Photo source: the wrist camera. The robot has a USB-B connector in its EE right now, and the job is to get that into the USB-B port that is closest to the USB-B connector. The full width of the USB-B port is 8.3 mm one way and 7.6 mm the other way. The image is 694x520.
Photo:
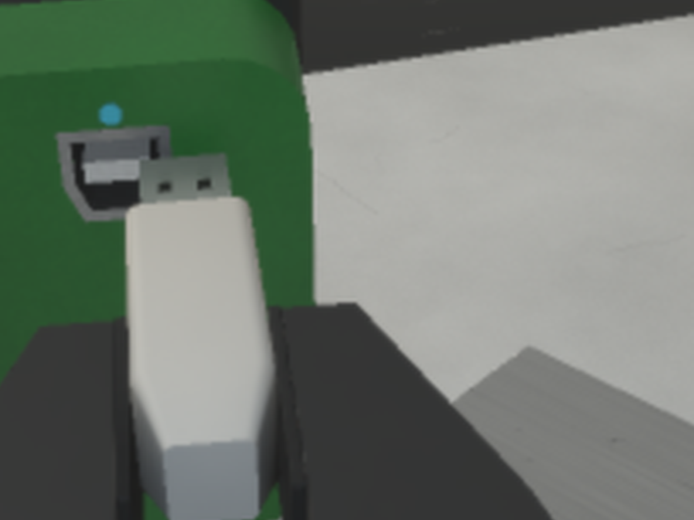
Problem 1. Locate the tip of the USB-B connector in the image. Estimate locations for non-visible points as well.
(184, 190)
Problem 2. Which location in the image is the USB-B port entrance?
(117, 174)
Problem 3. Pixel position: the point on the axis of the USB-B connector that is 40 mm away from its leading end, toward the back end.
(210, 464)
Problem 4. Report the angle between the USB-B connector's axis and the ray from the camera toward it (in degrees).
29°
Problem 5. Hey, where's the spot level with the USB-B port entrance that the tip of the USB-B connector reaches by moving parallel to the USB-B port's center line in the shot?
(183, 175)
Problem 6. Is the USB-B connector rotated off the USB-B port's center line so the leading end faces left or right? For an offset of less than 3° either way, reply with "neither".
neither
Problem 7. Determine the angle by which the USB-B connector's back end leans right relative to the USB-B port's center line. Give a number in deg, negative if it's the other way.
+2
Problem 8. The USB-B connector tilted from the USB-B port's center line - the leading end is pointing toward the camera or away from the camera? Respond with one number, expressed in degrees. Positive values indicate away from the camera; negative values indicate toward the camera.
+1
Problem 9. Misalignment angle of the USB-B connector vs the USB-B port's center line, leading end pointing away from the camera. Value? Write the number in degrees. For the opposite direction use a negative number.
+1
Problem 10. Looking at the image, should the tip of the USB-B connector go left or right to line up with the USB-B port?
left
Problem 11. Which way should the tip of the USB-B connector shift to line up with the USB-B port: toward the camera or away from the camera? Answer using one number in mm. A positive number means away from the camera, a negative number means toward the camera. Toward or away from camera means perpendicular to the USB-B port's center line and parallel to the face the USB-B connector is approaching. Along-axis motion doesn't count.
-0.1
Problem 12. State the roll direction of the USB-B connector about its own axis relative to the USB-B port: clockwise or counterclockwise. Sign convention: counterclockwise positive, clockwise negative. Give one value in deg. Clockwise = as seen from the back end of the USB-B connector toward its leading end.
0
